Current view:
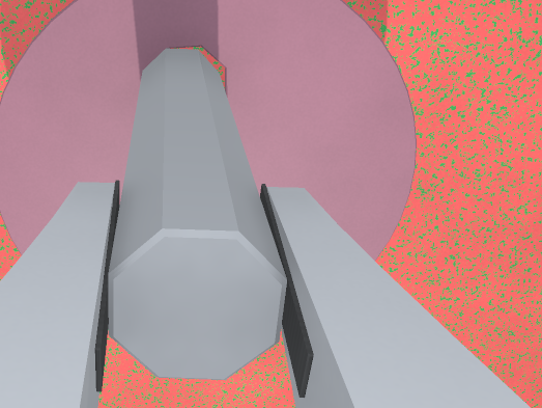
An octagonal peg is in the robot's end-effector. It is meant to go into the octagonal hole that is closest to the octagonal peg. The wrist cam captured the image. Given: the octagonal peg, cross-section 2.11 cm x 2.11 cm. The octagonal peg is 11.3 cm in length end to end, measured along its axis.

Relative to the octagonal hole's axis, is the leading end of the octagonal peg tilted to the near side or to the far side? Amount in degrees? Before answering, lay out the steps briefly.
Leading end at (180, 86)
50 mm back along its center line: (184, 143)
If it were straight, that would be at (185, 160)
The difference has a component of 16.5 px to the near side
At about 4.38 px/mm, that's 16.5 / 4.38 = 3.8 mm
Its back end leans asin(3.8 / 50) = 4° that way, so its leading end points to the far side
Answer: Far side, 4°
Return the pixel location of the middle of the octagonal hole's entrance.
(186, 87)
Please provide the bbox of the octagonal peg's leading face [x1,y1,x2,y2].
[144, 50, 216, 121]
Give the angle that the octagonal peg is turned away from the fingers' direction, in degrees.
7°
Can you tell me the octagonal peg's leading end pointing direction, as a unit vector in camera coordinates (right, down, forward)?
[0.03, -0.41, 0.91]
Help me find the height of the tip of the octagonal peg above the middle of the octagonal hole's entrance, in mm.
0.9 mm
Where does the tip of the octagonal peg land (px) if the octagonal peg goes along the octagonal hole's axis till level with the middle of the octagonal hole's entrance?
(179, 85)
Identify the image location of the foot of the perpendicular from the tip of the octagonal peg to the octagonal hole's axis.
(186, 88)
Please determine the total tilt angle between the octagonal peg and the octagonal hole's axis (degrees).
4°
